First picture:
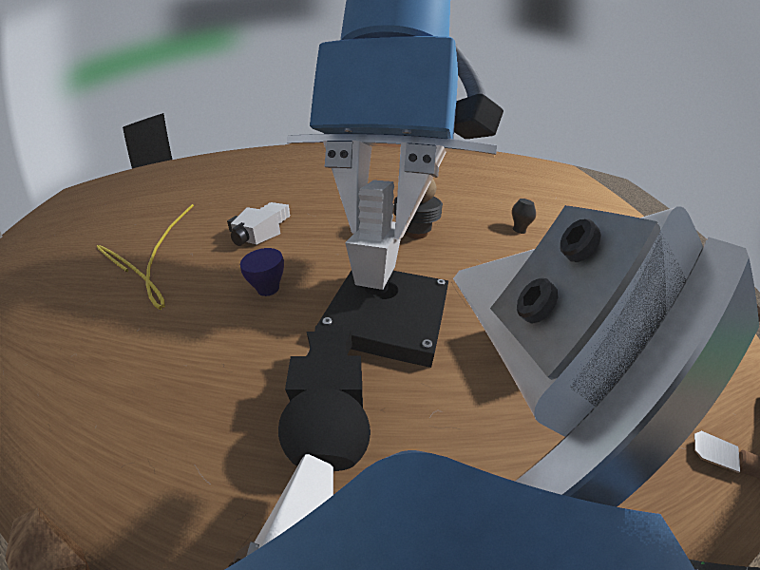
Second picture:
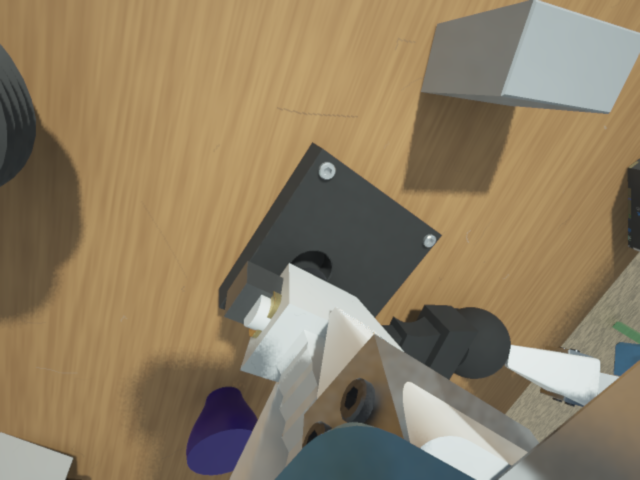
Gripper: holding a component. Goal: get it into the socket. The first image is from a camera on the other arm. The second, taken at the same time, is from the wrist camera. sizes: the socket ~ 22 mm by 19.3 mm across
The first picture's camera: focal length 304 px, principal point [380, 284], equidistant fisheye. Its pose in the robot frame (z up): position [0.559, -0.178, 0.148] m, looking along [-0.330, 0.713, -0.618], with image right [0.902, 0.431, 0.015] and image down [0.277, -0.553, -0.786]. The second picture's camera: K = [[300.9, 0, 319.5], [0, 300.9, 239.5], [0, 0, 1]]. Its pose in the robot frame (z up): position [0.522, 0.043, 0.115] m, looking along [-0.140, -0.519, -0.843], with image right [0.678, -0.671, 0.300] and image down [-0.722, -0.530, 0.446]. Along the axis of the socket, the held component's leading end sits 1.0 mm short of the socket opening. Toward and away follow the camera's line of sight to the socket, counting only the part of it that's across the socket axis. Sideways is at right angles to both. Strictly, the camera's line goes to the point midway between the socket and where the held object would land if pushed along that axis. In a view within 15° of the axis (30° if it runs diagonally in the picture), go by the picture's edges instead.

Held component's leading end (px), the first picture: [376, 288]
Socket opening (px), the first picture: [383, 289]
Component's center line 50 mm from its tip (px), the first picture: [377, 220]
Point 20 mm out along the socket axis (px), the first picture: [384, 266]
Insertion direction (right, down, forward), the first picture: [-0.02, 0.79, 0.62]
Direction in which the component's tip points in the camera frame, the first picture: [-0.02, 0.85, 0.52]
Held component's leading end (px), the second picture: [306, 284]
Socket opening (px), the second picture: [310, 271]
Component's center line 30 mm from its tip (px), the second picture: [320, 334]
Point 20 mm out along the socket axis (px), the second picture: [325, 301]
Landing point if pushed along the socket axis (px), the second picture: [306, 282]
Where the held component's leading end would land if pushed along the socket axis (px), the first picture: [376, 289]

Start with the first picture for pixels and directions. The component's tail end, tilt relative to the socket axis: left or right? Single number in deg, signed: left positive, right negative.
0

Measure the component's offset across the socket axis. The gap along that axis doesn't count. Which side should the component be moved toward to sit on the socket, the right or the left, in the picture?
right

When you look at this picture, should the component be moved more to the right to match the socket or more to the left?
right

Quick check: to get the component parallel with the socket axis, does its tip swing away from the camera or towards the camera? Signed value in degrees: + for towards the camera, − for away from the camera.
-7

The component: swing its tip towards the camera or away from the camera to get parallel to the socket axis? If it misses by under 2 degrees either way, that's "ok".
Away

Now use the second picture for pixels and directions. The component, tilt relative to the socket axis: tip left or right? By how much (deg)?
Right, 5 degrees

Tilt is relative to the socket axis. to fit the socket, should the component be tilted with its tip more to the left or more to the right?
left
